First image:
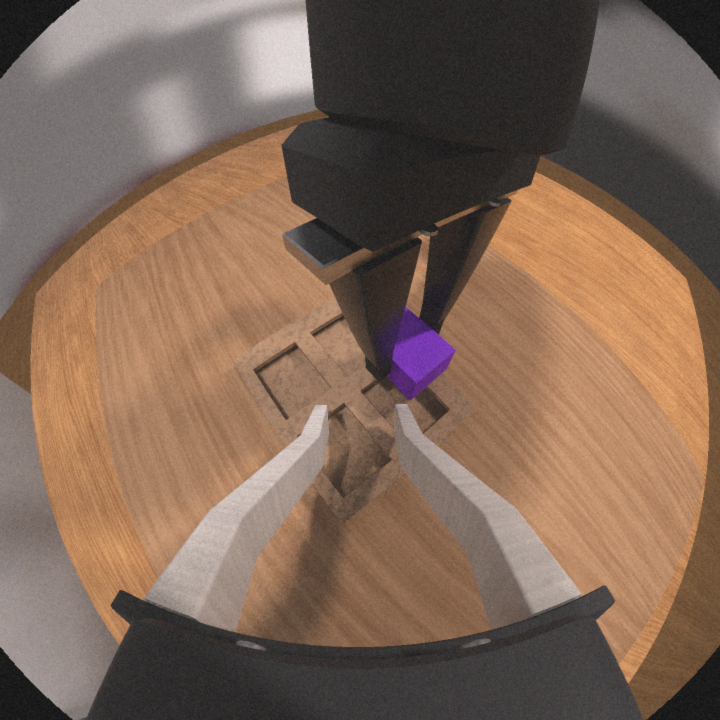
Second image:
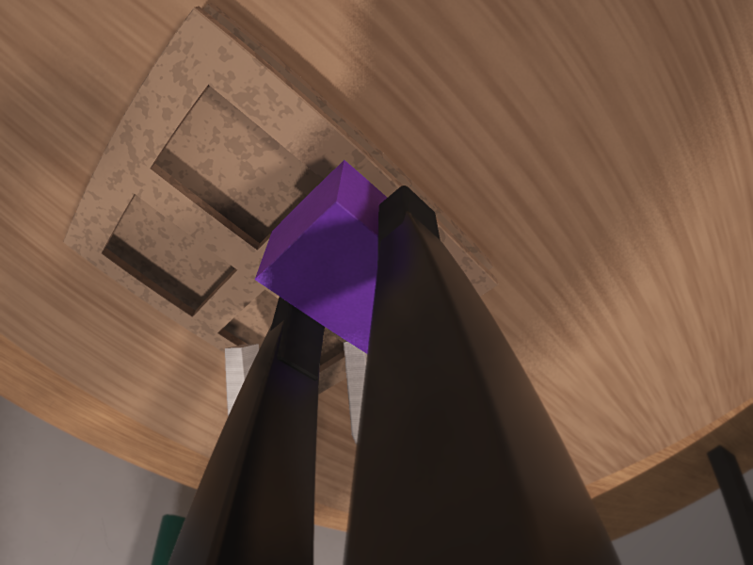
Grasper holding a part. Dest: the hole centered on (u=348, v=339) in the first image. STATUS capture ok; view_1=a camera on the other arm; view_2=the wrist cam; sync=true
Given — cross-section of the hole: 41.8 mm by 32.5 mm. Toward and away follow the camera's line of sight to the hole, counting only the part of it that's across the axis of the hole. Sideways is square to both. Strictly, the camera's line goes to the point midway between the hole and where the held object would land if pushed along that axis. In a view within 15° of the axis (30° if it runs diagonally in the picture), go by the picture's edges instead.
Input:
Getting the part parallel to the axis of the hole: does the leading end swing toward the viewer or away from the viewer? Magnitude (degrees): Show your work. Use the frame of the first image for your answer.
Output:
Leading end at (405, 361)
20 mm back along its center line: (409, 341)
If it were straight, that would be at (409, 341)
The difference has a component of 0.0 px away from the viewer
At about 1.6 px/mm, that's 0.0 / 1.6 = 0.0 mm
Its tail end leans asin(0.0 / 20) = 0° that way
So: 0 degrees
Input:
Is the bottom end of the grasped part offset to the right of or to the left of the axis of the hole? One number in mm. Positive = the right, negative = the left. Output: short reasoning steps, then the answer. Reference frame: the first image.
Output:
Leading end at (405, 361), hole at (348, 339)
Gap along the axis ≈ 7.7 mm
Pushed straight in, it lands at (403, 367)
Its miss has a component of 56.7 px to the right
Scale that way ≈ 1.63 px/mm
Offset = 56.7 / 1.63 = 34.8 mm
So: 34.8
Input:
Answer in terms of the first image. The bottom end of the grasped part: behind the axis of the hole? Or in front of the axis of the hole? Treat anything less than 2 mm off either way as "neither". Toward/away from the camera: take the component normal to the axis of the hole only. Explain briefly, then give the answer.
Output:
The first image: leading end at (405, 361), hole at (348, 339)
The second image: leading end at (360, 240), hole at (233, 174)
Let g be the gap along the axis, d the offset away from the first image's camera, and s the offset to the right in the first image
s ≈ 34.8 mm
In the first image it looks -15.4 mm out along the axis: 0.57 g + 0.81 d - 0.14 s = -15.4
In the second image it looks -3.8 mm out along the axis: 0.53 g - 0.64 d - 0.56 s = -3.8
Solving: g = 7.5 mm, d = -18.3 mm
So: in front
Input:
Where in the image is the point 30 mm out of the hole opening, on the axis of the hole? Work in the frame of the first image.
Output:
(345, 308)
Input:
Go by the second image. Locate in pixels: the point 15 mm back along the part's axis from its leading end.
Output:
(357, 275)
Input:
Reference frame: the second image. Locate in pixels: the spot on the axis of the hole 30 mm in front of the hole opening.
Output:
(195, 235)
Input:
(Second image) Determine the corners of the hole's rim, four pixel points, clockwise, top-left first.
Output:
(208, 84), (326, 183), (257, 250), (149, 168)
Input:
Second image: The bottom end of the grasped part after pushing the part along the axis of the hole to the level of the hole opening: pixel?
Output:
(361, 225)
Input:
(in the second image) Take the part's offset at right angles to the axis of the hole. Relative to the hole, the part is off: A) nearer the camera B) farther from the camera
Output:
B
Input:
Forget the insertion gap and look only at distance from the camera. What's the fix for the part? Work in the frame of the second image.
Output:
Move it toward the camera.
